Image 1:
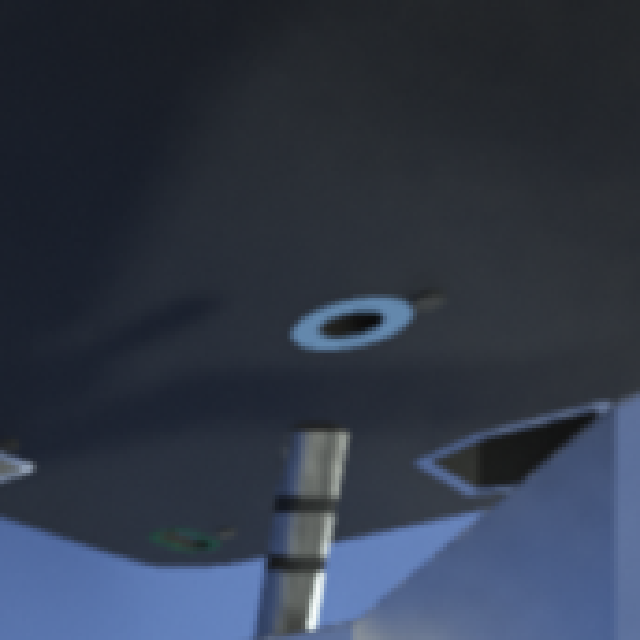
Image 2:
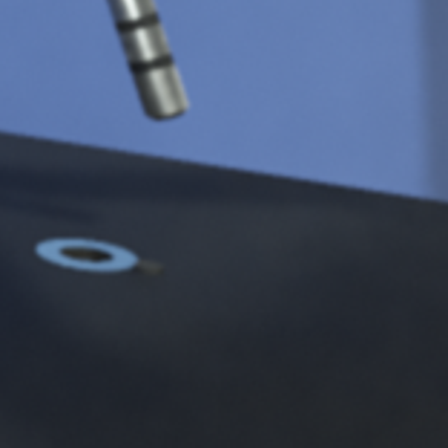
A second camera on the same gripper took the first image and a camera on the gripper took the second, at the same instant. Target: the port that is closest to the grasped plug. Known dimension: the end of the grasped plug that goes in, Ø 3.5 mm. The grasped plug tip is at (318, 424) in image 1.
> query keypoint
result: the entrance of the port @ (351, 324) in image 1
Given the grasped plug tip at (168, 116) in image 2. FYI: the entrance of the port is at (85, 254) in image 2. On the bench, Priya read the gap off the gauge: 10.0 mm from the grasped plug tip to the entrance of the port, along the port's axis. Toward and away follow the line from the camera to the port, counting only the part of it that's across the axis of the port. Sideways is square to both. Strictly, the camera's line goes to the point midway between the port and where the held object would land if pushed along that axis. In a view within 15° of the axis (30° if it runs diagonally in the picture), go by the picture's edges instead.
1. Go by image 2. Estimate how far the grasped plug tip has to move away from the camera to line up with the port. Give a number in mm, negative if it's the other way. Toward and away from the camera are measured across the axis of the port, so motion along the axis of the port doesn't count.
-8

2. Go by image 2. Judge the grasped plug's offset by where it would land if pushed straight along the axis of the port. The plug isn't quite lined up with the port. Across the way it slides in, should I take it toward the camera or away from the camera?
toward

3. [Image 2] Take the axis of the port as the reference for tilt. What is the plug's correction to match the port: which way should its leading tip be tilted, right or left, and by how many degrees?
Left, 17.1 degrees
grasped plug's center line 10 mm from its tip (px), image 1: (290, 593)
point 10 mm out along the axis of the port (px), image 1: (351, 472)
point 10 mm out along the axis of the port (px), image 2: (85, 126)
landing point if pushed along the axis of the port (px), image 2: (168, 236)
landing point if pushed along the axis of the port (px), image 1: (318, 260)

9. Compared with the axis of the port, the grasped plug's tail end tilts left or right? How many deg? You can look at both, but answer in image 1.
9.5° left
